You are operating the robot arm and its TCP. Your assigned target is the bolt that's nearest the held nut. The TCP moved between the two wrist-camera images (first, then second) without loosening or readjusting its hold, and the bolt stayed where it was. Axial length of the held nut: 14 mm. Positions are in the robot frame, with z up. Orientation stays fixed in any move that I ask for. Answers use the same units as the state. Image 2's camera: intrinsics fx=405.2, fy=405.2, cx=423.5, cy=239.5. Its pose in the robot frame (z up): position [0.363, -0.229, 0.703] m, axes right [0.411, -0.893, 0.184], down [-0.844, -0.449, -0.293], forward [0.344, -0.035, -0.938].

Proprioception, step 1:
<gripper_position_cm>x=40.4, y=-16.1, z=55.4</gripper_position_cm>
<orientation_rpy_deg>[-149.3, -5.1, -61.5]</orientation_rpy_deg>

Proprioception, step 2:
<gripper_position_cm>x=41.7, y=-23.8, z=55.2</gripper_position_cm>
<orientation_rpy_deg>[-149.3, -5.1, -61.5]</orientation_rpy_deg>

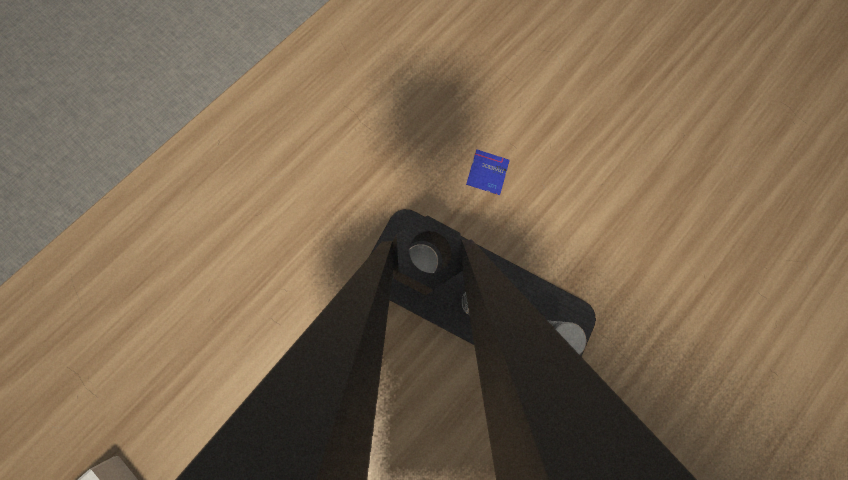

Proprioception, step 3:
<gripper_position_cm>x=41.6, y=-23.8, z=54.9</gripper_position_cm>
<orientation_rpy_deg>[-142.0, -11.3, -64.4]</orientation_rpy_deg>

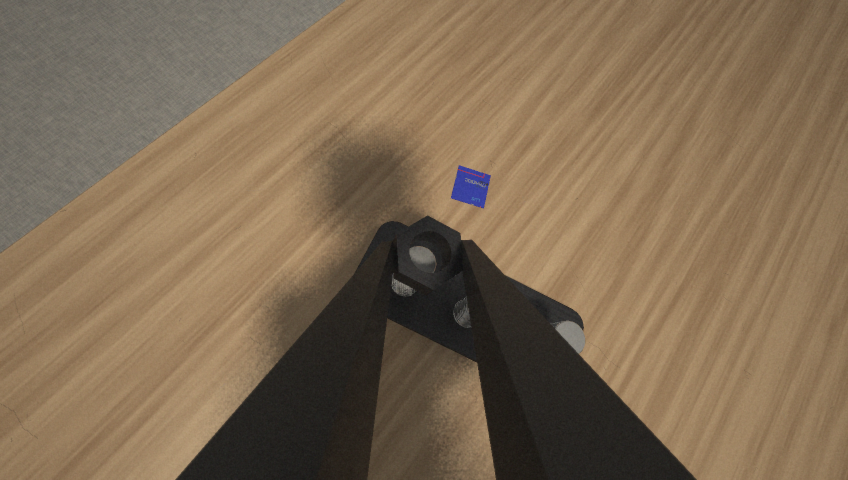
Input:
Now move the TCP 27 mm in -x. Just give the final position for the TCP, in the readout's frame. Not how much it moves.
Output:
x=38.9, y=-23.8, z=54.9
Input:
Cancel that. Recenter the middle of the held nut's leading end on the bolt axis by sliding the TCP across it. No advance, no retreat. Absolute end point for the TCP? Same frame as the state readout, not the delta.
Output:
x=41.7, y=-23.8, z=54.9
